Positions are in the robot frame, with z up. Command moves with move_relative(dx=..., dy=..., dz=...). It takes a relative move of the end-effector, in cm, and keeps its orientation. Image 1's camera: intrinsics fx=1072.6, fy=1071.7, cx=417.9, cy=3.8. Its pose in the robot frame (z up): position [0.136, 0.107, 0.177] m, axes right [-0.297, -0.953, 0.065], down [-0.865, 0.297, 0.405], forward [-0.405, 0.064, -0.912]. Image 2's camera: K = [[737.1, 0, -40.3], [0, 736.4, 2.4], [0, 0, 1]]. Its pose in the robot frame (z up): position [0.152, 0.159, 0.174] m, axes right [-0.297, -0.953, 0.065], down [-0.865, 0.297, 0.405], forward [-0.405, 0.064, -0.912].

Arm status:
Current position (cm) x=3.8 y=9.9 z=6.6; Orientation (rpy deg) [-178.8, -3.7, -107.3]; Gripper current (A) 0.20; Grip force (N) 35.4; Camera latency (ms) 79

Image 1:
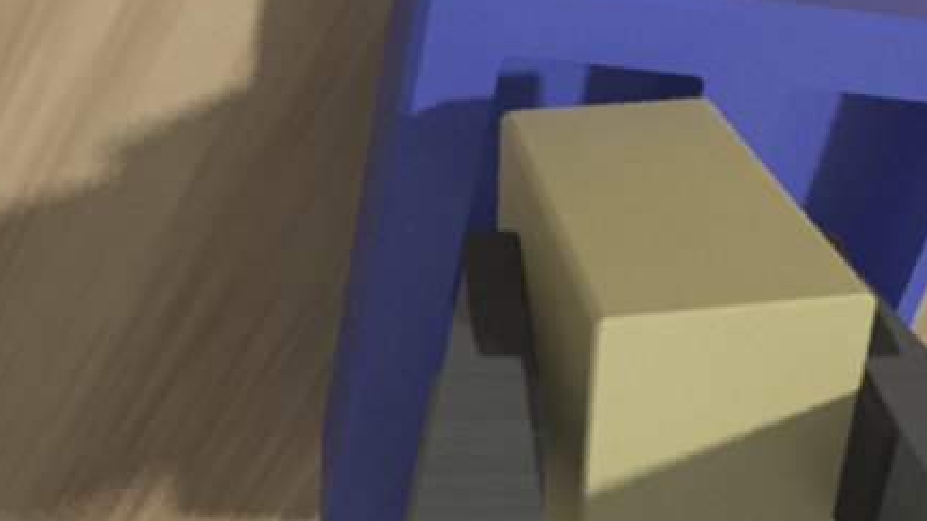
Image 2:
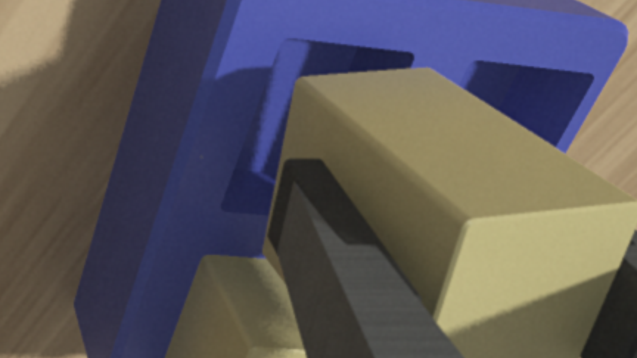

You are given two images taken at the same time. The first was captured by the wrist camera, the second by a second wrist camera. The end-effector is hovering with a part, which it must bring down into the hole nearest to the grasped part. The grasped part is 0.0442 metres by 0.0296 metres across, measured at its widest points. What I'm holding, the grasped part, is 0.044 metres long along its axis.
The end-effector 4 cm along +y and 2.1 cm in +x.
move_relative(dx=2.1, dy=4.0, dz=0.0)
